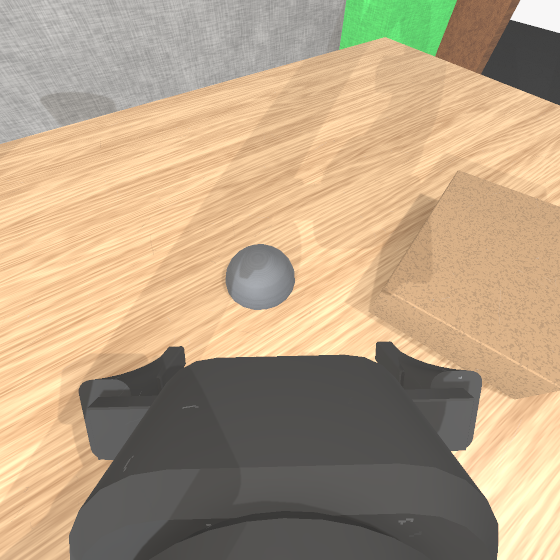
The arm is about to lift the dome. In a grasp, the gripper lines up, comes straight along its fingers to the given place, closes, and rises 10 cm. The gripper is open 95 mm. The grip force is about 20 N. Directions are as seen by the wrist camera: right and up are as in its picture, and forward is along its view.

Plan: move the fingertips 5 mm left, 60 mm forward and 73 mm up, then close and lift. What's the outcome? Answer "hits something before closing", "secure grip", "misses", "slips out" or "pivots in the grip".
misses

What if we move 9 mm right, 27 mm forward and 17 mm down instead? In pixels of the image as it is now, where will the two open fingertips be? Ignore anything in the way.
[215, 370] and [373, 366]

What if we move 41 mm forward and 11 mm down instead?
[207, 354] and [352, 350]

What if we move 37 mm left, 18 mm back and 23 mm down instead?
[83, 421] and [304, 416]

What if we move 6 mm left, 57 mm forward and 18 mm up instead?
[205, 307] and [337, 304]
